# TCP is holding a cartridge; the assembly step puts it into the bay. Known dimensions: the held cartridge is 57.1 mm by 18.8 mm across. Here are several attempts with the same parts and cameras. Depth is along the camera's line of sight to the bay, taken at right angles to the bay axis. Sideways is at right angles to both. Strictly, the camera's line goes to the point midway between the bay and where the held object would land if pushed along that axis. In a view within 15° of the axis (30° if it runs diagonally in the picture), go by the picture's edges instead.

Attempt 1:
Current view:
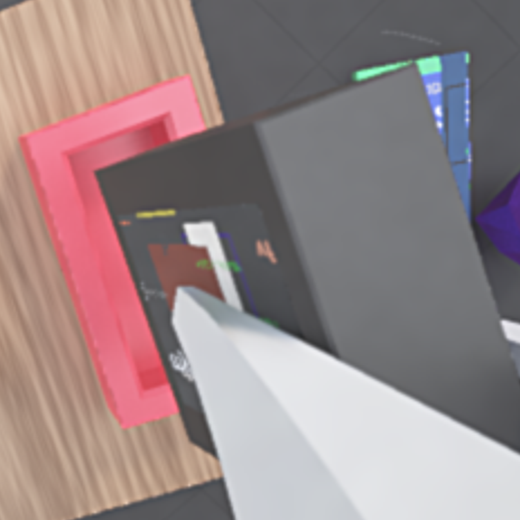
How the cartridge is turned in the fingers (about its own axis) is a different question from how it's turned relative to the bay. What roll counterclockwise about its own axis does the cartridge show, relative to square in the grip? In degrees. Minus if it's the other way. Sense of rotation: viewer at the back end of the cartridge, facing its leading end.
21
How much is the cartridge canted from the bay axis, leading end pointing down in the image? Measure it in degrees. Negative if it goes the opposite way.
9
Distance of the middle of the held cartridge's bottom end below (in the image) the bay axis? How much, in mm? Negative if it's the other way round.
2.1
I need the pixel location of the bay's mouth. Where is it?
(155, 262)
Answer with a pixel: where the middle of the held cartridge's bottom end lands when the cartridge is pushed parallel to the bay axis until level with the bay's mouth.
(144, 266)

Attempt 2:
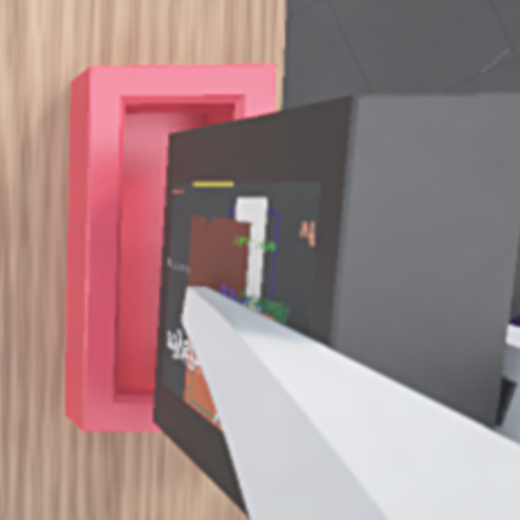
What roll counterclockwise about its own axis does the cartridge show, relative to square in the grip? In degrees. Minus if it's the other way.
0
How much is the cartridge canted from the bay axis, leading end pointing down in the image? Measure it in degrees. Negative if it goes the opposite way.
-4
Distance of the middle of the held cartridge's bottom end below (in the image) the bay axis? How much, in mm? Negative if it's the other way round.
5.5
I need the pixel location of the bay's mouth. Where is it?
(178, 251)
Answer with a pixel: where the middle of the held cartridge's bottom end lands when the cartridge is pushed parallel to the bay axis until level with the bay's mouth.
(192, 279)

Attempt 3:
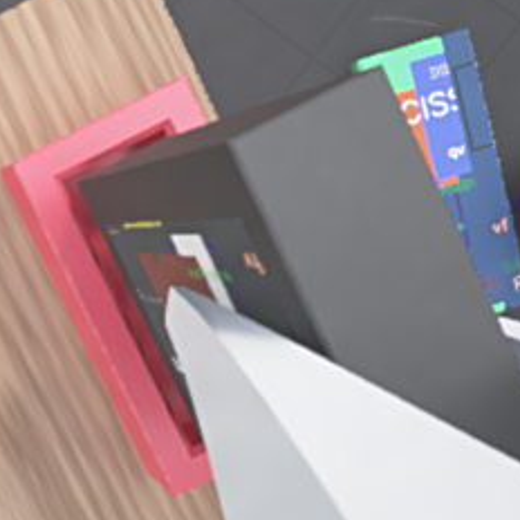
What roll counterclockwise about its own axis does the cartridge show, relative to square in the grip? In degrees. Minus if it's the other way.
27
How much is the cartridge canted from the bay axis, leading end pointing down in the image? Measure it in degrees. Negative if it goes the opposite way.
0
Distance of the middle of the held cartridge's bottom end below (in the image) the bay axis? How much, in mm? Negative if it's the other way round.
0.0
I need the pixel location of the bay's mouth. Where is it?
(180, 291)
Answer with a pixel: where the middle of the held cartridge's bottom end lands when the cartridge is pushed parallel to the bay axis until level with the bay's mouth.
(180, 290)

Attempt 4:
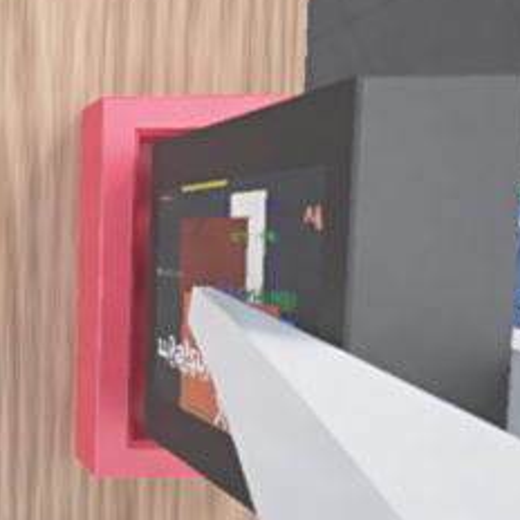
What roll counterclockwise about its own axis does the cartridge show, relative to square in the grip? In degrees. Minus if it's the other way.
0
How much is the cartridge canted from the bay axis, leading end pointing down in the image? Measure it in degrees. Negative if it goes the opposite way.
0
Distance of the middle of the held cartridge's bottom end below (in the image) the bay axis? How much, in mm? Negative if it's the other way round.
0.0
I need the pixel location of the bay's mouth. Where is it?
(195, 290)
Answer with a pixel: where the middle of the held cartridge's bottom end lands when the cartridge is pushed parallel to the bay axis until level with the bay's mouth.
(195, 290)

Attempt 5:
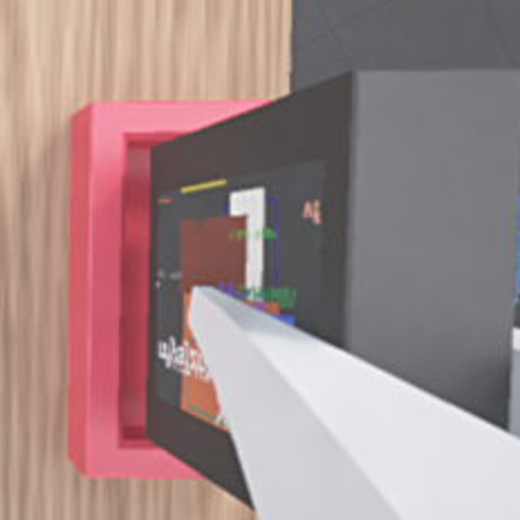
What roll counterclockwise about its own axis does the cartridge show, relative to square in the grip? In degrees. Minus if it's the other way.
0
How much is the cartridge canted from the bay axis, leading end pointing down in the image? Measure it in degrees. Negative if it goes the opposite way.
0
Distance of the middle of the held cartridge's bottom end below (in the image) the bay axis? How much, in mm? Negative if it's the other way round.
0.0
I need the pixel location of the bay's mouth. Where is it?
(183, 292)
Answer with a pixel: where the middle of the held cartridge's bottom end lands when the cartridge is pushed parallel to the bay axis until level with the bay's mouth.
(190, 293)

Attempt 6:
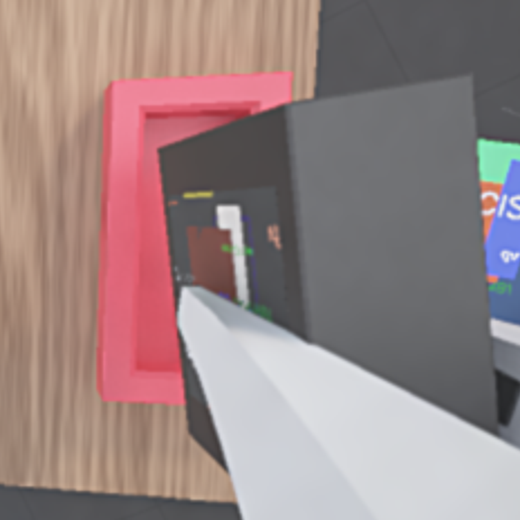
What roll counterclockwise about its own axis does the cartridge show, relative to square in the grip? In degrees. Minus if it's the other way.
8
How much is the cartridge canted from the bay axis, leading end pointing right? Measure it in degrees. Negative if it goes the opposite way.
-3
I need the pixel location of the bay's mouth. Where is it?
(192, 244)
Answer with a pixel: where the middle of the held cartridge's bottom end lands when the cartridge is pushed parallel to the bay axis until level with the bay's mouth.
(191, 275)

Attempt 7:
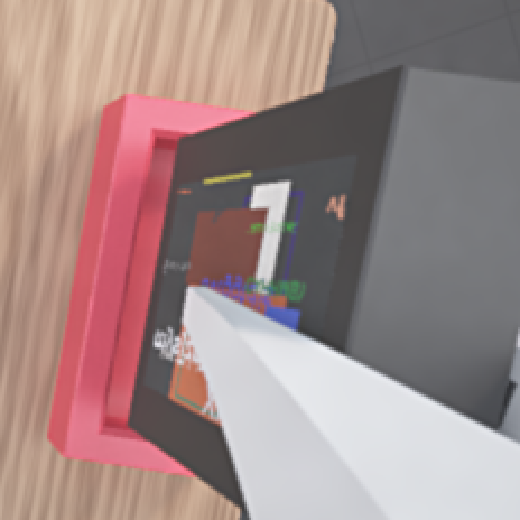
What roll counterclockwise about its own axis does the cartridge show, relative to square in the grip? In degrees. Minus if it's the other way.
-9
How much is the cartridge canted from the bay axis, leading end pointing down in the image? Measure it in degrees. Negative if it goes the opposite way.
0
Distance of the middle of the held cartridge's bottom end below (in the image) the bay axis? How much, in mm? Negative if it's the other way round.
-0.8
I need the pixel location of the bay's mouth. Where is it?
(185, 292)
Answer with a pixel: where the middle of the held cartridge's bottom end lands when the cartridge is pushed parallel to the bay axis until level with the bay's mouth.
(186, 288)
